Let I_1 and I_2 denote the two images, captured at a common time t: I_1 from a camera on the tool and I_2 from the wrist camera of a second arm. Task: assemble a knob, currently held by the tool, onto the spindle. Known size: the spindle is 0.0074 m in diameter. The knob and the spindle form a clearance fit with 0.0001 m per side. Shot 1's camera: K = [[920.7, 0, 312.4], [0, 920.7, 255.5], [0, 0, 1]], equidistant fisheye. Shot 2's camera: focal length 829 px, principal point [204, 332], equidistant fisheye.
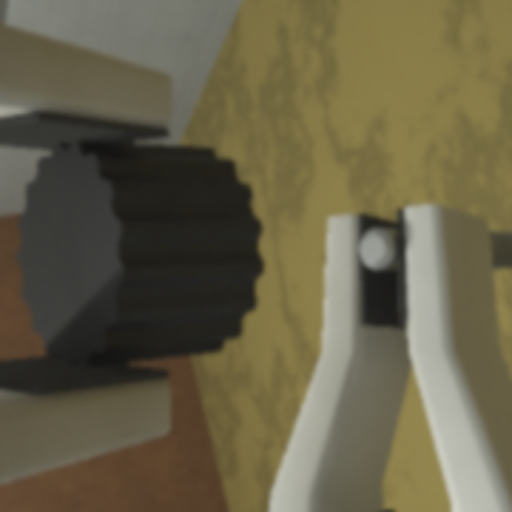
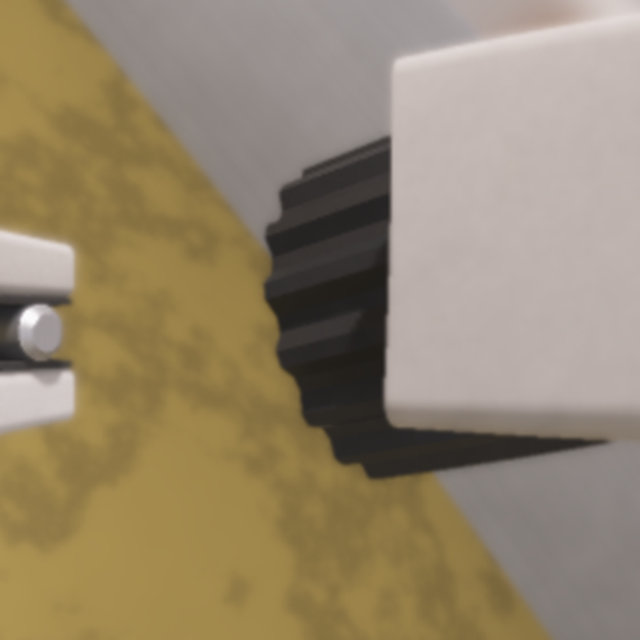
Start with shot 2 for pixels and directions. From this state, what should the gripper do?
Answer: Tilt the knob's rear end 12 degrees toward the bottom of the picture, pivoting on its leading end. Move the knob 1 mm toward the bottom of the picture. Then slide it straight on.

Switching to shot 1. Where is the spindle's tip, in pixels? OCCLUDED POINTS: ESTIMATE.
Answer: [373, 248]

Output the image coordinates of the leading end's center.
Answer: [198, 250]

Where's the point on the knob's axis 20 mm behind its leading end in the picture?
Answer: [75, 254]

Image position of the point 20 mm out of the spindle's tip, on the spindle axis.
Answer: [311, 248]

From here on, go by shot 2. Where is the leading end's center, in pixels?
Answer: [363, 319]

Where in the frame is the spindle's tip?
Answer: [47, 332]

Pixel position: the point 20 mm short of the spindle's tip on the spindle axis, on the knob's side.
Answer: [158, 332]

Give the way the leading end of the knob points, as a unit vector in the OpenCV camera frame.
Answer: [-0.74, 0.21, 0.64]

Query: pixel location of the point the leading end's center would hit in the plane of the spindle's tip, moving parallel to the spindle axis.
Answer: [44, 323]

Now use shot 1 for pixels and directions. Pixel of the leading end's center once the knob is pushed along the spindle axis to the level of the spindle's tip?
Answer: [368, 251]

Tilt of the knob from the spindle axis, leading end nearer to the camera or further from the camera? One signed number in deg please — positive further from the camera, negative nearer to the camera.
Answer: -12

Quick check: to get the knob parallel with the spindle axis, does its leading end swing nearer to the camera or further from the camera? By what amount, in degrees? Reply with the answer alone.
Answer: further, 12 degrees
